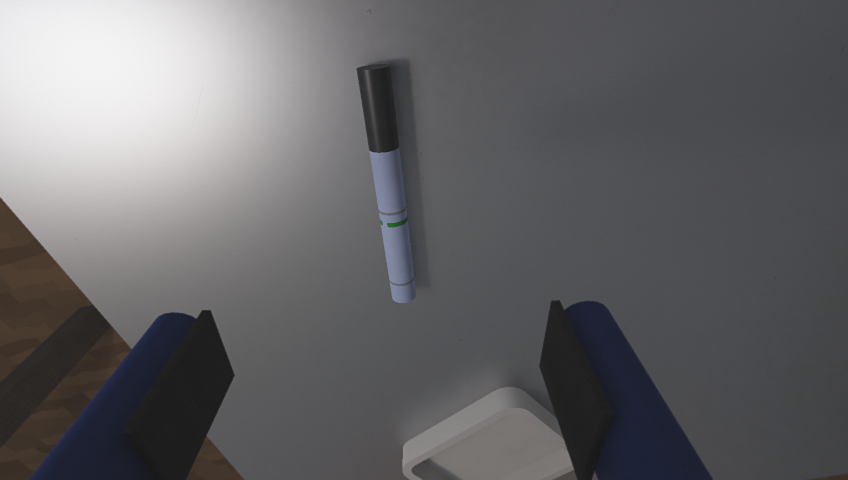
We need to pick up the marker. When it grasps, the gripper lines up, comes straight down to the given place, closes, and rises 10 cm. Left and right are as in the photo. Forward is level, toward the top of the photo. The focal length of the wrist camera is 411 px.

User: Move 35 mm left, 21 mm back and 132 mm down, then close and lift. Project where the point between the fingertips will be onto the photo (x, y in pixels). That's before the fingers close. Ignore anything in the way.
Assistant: (338, 199)

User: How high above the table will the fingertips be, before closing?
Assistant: 8 mm

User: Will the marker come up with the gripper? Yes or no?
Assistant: Yes

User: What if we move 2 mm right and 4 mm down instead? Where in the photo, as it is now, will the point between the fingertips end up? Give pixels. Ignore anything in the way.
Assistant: (392, 327)

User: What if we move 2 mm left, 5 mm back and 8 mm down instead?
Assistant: (379, 331)

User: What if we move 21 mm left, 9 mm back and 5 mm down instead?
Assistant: (314, 352)

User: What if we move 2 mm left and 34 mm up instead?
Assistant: (363, 464)
